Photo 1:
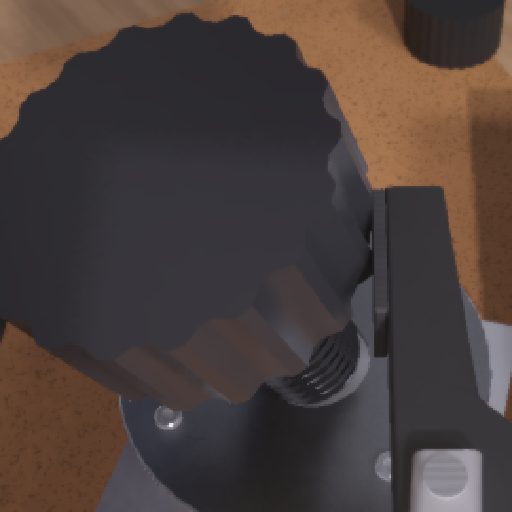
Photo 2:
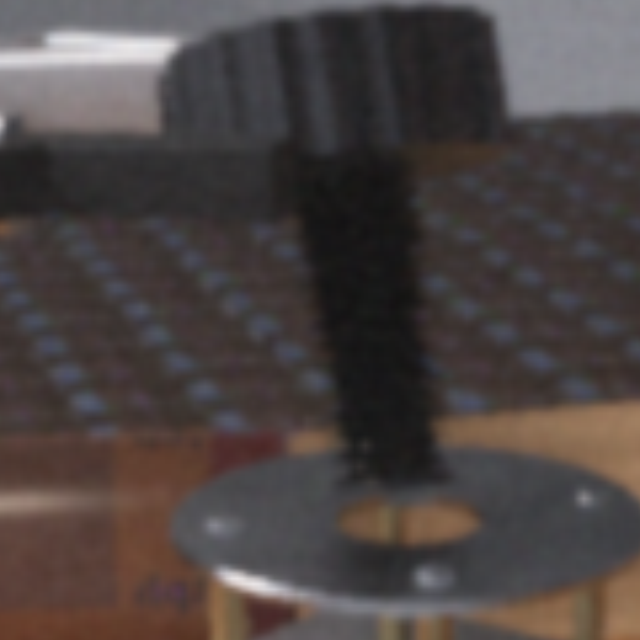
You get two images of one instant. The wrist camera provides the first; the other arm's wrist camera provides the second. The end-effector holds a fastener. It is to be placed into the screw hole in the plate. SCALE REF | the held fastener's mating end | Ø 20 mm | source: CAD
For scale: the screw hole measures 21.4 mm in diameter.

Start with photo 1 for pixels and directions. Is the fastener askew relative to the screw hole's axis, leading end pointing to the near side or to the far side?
far side

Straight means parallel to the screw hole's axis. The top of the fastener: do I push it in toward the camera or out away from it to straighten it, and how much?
Out away from the camera, 11 degrees

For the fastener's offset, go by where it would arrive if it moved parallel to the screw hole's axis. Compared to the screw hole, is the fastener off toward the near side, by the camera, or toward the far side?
Toward the near side, 2 mm.

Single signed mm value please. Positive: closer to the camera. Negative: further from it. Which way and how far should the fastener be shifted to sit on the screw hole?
-2

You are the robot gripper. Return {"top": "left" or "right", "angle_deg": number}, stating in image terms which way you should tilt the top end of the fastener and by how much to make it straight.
{"top": "right", "angle_deg": 15}

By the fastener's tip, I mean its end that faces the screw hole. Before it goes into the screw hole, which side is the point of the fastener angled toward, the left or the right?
It's angled toward the right.
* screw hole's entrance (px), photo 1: (313, 356)
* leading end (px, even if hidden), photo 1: (310, 355)
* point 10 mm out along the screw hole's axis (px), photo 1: (310, 326)
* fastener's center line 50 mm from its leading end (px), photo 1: (201, 230)
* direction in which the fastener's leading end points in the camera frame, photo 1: [0.25, 0.43, 0.87]
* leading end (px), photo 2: (394, 489)
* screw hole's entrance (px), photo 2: (408, 517)
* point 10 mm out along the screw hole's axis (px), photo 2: (407, 451)
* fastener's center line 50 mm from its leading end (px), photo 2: (346, 144)
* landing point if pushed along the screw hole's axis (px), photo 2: (394, 515)
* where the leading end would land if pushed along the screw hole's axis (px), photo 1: (311, 366)

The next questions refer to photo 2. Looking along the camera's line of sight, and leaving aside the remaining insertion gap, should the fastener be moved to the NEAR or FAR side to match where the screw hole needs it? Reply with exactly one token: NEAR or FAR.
NEAR

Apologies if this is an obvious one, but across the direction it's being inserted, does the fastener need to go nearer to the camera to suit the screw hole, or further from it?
nearer

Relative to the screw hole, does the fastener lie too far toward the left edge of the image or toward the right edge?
It lies too far toward the left edge.
